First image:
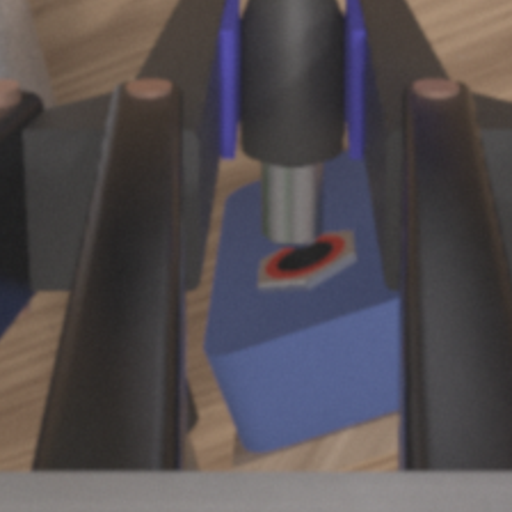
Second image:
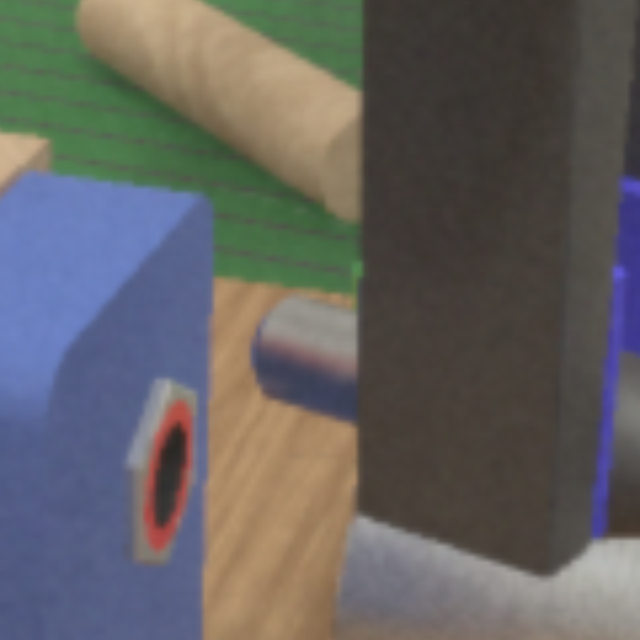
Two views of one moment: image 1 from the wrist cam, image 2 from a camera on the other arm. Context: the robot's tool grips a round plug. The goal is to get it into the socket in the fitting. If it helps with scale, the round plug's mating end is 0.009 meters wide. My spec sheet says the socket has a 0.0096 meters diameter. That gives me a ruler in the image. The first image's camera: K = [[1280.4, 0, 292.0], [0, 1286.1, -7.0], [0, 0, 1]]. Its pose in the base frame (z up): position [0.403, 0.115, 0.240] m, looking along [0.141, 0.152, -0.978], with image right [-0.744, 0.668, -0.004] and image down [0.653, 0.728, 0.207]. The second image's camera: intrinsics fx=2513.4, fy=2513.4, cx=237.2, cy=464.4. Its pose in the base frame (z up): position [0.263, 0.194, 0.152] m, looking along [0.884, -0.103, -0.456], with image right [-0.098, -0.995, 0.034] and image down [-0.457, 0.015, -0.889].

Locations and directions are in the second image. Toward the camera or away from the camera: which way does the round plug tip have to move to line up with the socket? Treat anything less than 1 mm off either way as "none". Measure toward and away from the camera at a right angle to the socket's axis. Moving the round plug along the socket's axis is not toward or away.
Away
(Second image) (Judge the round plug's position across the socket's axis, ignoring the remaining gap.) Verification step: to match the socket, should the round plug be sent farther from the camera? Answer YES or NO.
YES
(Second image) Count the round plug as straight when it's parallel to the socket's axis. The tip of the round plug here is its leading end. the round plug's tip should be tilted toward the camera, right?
yes
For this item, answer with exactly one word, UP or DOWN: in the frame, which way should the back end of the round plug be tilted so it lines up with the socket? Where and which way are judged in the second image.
UP
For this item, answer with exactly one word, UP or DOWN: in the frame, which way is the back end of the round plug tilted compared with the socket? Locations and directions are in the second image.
DOWN
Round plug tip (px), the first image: (292, 239)
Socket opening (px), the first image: (305, 256)
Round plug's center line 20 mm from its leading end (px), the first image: (292, 106)
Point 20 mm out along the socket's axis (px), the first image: (261, 141)
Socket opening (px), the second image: (169, 475)
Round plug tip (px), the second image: (273, 343)
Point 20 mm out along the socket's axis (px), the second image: (392, 512)
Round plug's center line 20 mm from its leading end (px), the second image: (478, 406)
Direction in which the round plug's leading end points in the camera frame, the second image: [-0.81, -0.27, 0.52]
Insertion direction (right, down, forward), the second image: [-0.96, -0.16, 0.24]
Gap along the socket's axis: 9.2 mm
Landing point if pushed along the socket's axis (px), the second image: (168, 327)
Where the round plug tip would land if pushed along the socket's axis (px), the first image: (313, 294)
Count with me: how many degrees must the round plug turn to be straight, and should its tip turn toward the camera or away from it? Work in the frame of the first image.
4 degrees, toward the camera.
